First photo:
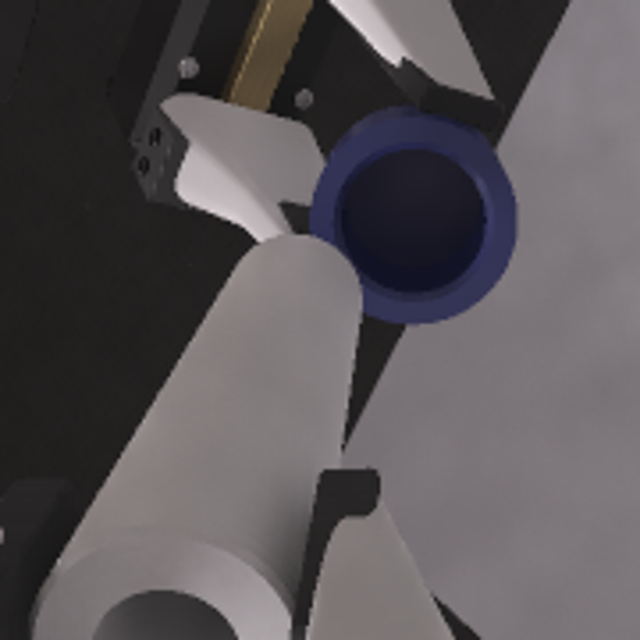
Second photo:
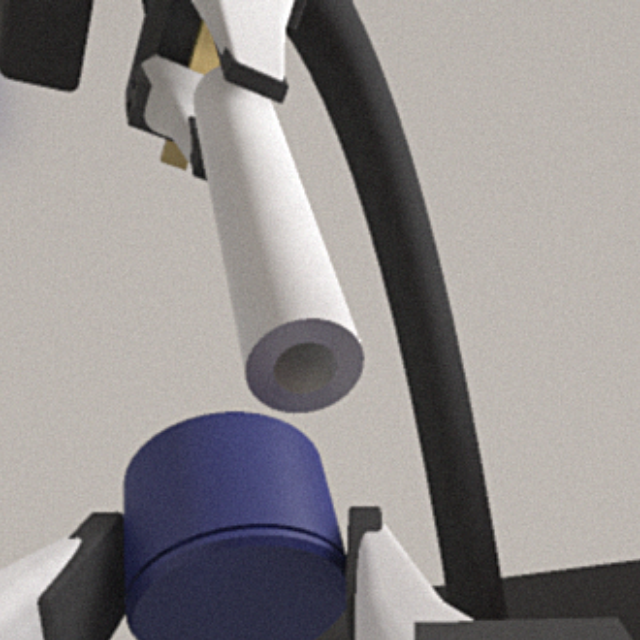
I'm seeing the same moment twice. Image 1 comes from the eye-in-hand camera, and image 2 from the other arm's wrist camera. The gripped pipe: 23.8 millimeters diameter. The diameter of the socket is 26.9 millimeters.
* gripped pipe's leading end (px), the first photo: (295, 300)
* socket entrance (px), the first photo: (413, 223)
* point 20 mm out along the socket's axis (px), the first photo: (414, 243)
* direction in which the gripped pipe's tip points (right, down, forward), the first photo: [0.00, -0.30, 0.95]
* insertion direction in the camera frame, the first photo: [0.00, -0.30, 0.95]
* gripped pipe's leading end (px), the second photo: (305, 368)
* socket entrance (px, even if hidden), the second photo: (226, 484)
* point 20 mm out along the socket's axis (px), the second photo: (216, 415)
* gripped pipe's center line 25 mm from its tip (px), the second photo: (285, 296)
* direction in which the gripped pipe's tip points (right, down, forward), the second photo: [0.22, 0.72, -0.65]
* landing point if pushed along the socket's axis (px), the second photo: (318, 416)
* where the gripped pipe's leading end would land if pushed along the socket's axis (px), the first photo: (301, 283)
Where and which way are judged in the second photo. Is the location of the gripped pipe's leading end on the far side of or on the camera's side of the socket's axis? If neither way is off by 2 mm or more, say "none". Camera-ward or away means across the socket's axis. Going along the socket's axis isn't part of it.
camera's side
